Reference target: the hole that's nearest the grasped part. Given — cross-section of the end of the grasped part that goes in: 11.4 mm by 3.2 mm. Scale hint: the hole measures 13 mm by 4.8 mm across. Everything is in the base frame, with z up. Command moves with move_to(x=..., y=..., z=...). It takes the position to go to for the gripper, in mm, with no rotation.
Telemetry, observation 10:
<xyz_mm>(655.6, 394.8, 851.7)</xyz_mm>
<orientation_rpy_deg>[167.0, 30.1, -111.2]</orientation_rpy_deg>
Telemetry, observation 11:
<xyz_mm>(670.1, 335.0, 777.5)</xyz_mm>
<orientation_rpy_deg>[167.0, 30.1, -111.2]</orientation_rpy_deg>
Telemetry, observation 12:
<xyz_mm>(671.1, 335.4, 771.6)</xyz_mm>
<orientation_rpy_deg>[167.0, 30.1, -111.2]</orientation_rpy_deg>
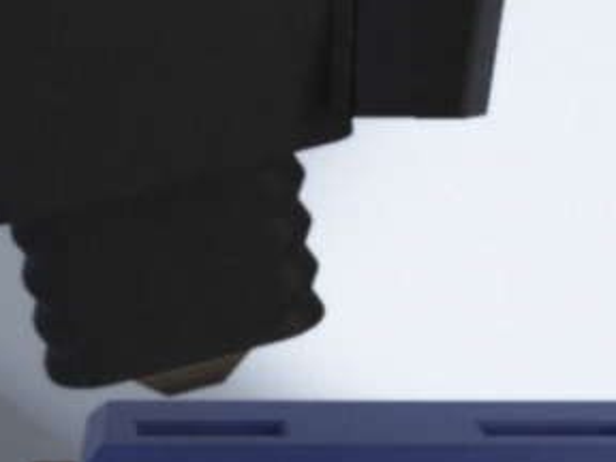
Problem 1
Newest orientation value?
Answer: [167.0, 30.1, -111.2]
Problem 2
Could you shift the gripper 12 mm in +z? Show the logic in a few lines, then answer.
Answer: Now at (671.1, 335.4, 771.6)
Move by (0.0, 0.0, 12.0)
x: 671.1 + 0.0 = 671.1
y: 335.4 + 0.0 = 335.4
z: 771.6 + 12.0 = 783.6
Answer: move_to(x=671.1, y=335.4, z=783.6)
